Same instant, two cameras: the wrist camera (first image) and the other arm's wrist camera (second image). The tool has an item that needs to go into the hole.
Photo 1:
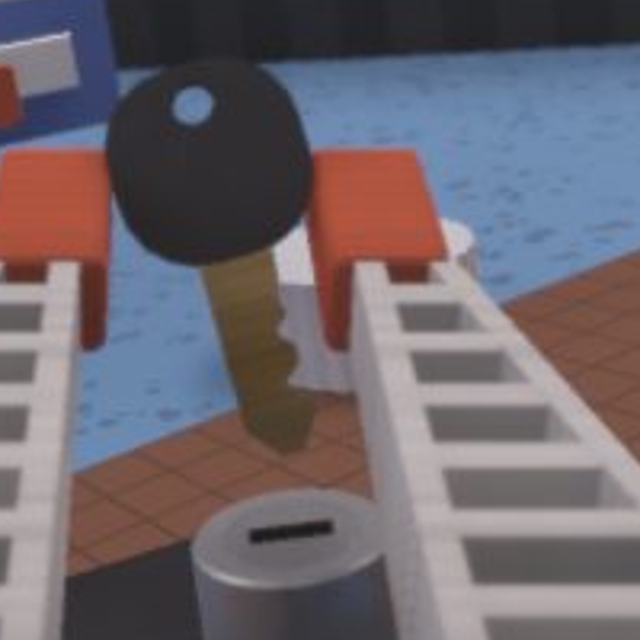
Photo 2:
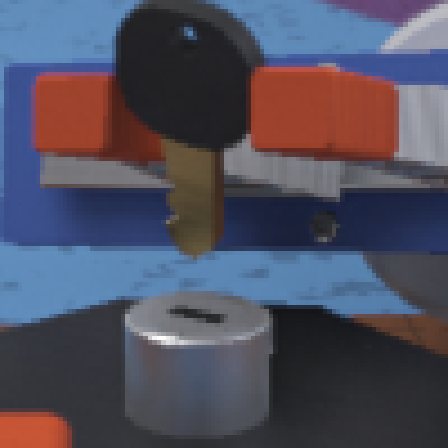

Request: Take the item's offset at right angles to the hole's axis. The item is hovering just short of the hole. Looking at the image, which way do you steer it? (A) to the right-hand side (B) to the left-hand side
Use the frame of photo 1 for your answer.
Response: B
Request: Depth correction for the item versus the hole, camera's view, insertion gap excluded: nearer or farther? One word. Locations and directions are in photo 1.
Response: farther
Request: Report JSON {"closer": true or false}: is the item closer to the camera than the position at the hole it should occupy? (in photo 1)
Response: {"closer": true}
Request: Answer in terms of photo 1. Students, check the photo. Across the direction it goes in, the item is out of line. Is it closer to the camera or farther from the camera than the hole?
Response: Closer
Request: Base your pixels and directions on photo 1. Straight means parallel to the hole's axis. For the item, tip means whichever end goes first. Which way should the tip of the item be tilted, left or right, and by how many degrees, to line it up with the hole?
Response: Left, 8.6 degrees
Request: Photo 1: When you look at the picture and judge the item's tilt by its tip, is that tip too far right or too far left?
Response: The tip is too far right.
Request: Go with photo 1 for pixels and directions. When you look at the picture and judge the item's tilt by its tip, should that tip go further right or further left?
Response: The tip should go further left.
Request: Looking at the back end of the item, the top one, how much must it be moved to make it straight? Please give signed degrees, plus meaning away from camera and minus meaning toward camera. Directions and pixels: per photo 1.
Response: -18.2°
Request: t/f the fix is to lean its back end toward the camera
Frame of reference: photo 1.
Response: true
